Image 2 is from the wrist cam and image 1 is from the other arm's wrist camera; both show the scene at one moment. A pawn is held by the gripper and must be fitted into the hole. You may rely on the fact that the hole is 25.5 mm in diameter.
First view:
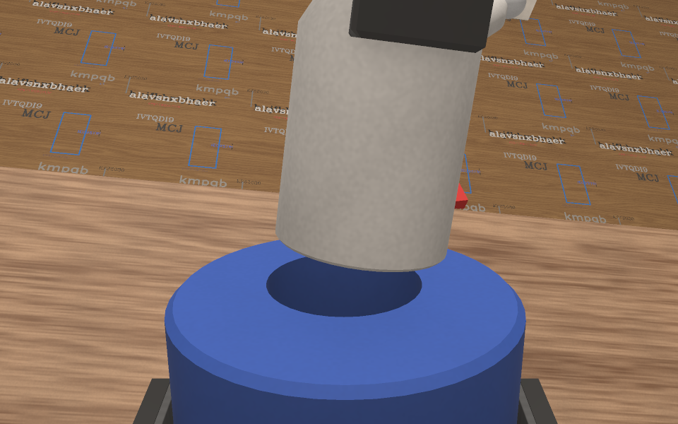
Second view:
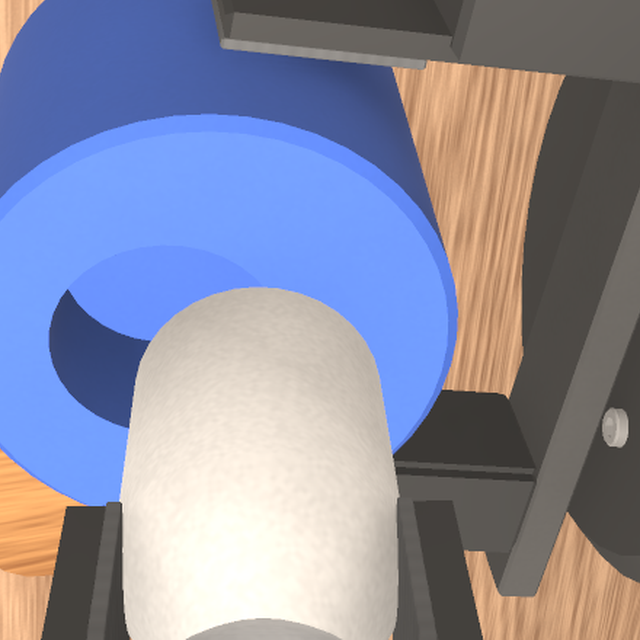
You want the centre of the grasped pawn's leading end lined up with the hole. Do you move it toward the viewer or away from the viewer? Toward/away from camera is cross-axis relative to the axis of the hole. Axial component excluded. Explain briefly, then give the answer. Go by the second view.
The second view: leading end at (257, 394), hole at (166, 343)
The first view: leading end at (360, 242), hole at (344, 281)
Let g be the gap along the axis, d the offset away from the second view's camera, and s the offset to the right in the second view
s ≈ 9.5 mm
In the second view it looks 5.3 mm out along the axis: 0.6 g + 0.8 d - 0.04 s = 5.3
In the first view it looks 5.7 mm out along the axis: 0.91 g - 0.07 d - 0.4 s = 5.7
Solving: g = 10.4 mm, d = -0.7 mm
Final answer: away
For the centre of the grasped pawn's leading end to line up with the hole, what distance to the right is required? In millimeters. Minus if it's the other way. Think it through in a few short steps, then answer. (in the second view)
Leading end at (257, 394), hole at (166, 343)
Gap along the axis ≈ 10.4 mm
Pushed straight in, it lands at (253, 334)
Its miss has a component of 86.9 px to the right
Scale that way ≈ 9.17 px/mm
Offset = 86.9 / 9.17 = 9.5 mm
Final answer: -9.5
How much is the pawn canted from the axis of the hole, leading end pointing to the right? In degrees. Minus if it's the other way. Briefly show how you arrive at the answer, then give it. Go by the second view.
Leading end at (257, 394)
30 mm back along its center line: (260, 579)
If it were straight, that would be at (275, 616)
The difference has a component of 14.4 px to the left
At about 11.77 px/mm, that's 14.4 / 11.77 = 1.2 mm
Its back end leans asin(1.2 / 30) = 2° that way, so its leading end points to the right
Final answer: 2
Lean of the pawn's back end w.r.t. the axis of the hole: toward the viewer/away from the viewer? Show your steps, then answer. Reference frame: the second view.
Leading end at (257, 394)
30 mm back along its center line: (260, 579)
If it were straight, that would be at (275, 616)
The difference has a component of 34.9 px toward the viewer
At about 8.37 px/mm, that's 34.9 / 8.37 = 4.2 mm
Its back end leans asin(4.2 / 30) = 8° that way, so its leading end points away from the viewer
Final answer: toward
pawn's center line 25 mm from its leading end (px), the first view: (384, 71)
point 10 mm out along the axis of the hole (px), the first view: (344, 224)
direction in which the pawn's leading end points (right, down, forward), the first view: [-0.13, 0.96, 0.25]
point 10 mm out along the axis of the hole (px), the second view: (166, 401)
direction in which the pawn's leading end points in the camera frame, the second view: [-0.01, -0.40, 0.92]
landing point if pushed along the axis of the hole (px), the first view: (359, 306)
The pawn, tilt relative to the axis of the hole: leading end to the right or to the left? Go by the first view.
left
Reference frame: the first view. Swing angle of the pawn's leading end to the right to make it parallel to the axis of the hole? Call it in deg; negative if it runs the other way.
7
